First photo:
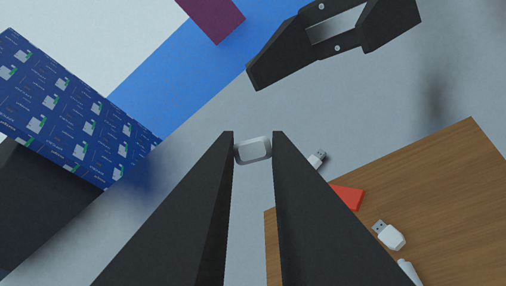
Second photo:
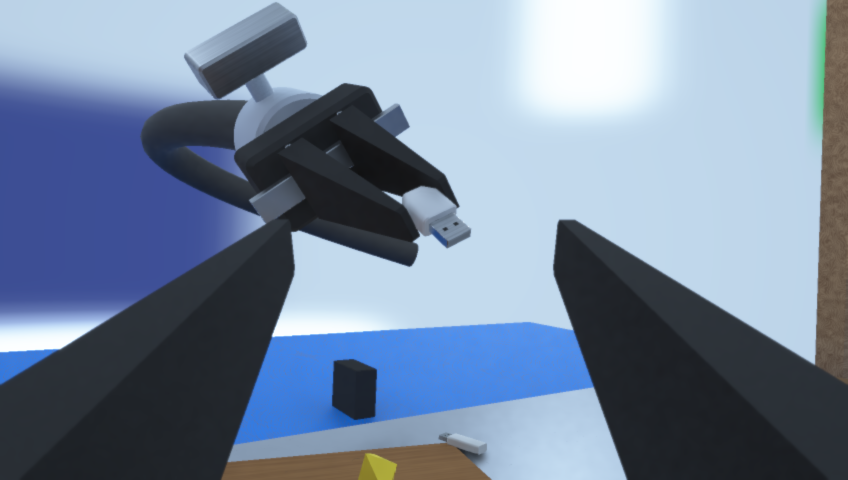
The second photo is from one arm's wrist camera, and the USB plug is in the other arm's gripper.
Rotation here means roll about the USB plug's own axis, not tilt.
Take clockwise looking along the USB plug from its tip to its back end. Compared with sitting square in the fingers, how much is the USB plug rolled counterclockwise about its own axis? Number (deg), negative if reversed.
-14.5

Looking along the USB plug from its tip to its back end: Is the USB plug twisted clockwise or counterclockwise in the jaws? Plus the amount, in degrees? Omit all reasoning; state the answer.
14.5° clockwise

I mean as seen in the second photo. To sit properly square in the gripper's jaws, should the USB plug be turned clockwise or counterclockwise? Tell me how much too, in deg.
14.5° counterclockwise
